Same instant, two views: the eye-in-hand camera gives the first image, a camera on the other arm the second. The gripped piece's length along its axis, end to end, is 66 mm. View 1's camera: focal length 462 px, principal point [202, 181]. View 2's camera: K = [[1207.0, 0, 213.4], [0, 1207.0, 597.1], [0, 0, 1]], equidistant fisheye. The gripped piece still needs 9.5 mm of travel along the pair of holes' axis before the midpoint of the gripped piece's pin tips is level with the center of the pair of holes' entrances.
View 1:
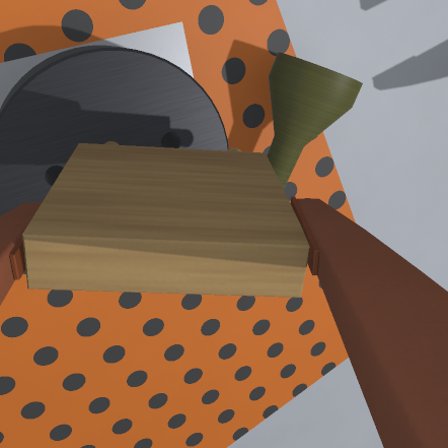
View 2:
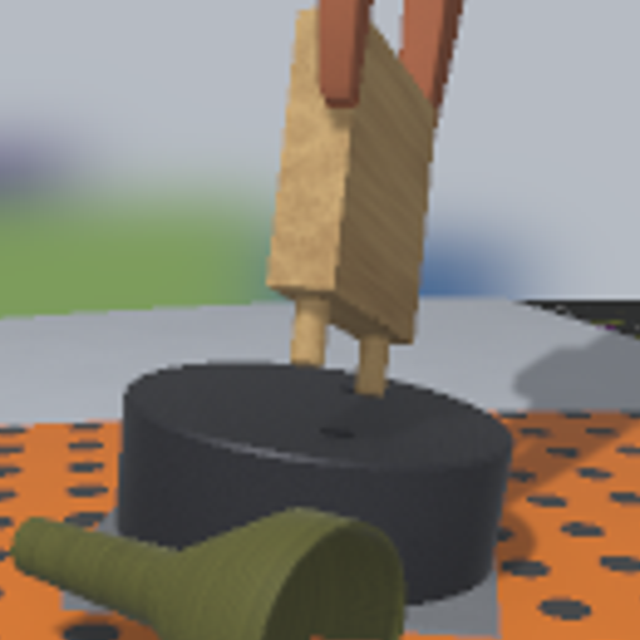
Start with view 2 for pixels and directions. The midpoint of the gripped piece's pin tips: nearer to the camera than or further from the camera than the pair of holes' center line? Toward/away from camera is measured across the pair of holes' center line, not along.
nearer

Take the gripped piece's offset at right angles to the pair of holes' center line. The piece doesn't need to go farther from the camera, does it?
Yes, it does.

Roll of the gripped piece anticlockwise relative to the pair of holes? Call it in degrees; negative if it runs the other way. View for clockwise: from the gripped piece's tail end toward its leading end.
-15

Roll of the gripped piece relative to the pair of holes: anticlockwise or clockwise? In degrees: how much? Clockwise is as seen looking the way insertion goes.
15 deg clockwise

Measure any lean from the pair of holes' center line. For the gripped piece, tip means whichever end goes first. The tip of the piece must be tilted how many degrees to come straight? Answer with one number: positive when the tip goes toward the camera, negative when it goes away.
-19°

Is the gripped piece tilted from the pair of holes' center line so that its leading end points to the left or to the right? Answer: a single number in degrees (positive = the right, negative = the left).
+1

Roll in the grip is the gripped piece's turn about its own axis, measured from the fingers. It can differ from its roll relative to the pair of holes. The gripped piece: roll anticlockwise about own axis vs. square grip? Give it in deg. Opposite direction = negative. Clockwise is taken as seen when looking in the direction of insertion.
-5
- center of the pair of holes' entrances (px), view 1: [115, 158]
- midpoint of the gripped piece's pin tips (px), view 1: [173, 152]
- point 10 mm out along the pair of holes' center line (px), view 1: [121, 166]
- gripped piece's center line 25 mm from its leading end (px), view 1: [171, 184]
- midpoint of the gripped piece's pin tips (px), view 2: [340, 381]
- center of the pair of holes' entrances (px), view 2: [346, 410]
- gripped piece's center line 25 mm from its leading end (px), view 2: [354, 255]
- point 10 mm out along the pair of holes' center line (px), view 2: [352, 363]
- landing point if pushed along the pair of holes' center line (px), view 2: [334, 429]
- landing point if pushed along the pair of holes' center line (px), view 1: [165, 146]

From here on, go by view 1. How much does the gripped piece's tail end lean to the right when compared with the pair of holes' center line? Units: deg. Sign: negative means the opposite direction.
-18

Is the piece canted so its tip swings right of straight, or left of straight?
Right
